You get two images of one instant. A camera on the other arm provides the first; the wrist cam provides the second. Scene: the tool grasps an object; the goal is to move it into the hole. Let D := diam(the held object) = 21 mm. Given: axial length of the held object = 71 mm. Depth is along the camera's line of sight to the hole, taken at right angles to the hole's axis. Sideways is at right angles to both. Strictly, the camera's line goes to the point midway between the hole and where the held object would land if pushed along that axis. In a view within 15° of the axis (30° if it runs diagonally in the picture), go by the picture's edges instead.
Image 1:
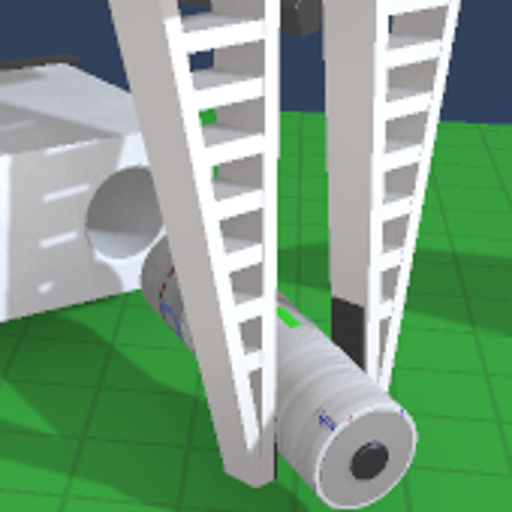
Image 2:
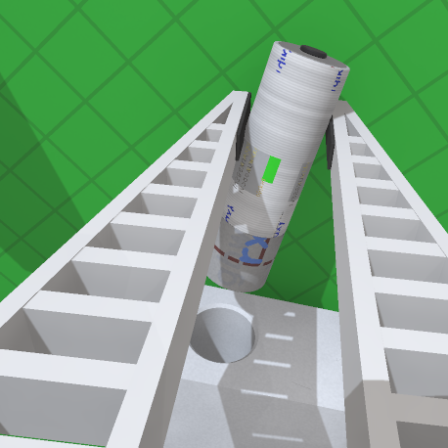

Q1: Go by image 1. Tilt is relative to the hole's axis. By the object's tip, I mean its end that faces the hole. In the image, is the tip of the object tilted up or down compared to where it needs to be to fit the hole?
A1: up
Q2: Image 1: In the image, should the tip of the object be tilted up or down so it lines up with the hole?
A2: down
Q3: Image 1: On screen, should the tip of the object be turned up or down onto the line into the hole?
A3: down
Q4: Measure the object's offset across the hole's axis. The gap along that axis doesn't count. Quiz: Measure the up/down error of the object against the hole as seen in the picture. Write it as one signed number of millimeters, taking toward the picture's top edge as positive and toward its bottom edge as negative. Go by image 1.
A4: -3.9 mm
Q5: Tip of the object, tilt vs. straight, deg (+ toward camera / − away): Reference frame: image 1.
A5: -3°
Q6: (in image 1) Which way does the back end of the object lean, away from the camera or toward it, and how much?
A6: Toward the camera, 3 degrees.
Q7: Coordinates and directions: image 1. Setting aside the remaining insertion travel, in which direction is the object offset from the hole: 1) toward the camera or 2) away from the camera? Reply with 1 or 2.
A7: 2
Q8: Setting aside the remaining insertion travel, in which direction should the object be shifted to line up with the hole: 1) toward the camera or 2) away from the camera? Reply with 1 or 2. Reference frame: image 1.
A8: 1
